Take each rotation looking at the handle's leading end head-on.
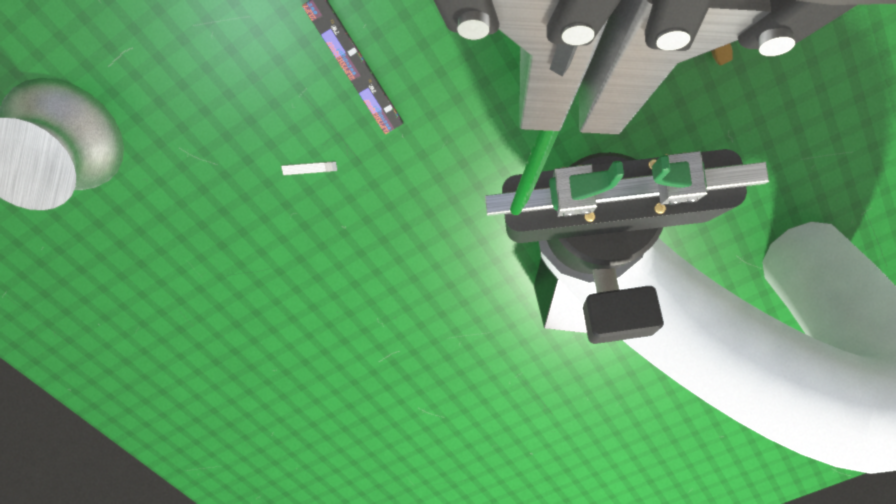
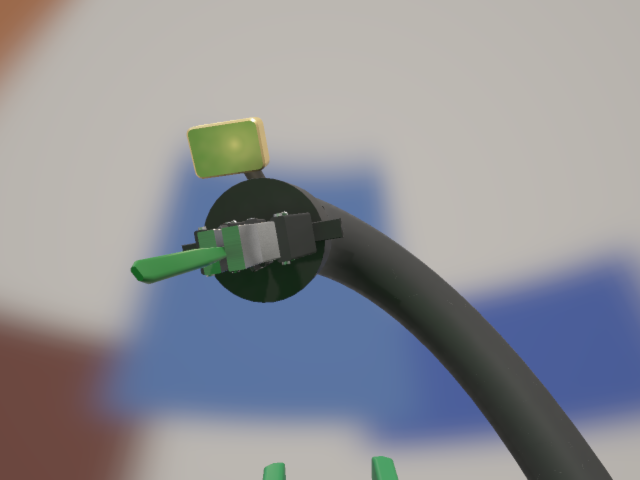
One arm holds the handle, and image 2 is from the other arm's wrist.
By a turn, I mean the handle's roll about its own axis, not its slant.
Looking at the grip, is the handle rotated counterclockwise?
Yes
